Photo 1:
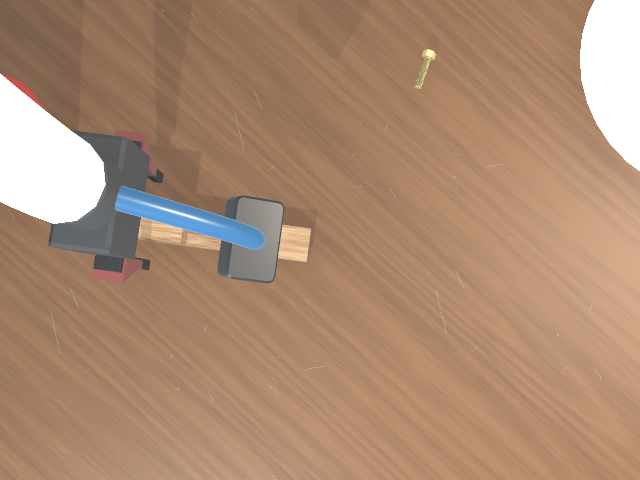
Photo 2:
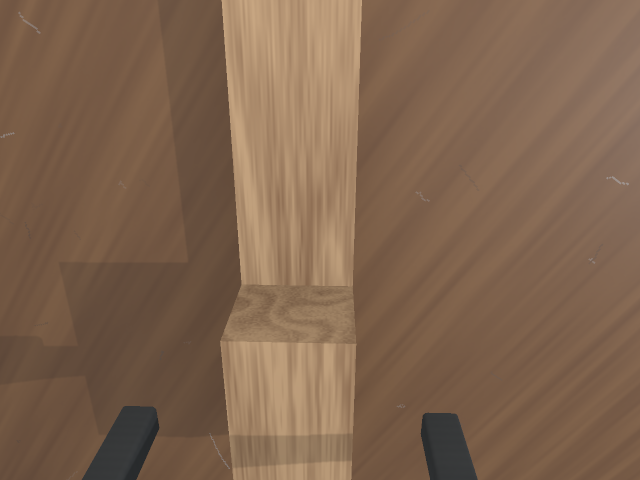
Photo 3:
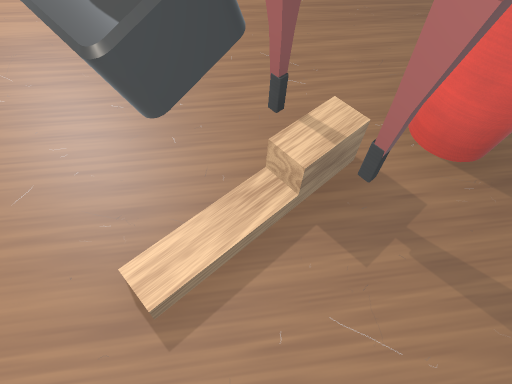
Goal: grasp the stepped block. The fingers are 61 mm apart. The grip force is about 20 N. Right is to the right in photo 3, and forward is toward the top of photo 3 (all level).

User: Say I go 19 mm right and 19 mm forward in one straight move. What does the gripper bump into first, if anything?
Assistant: Nothing
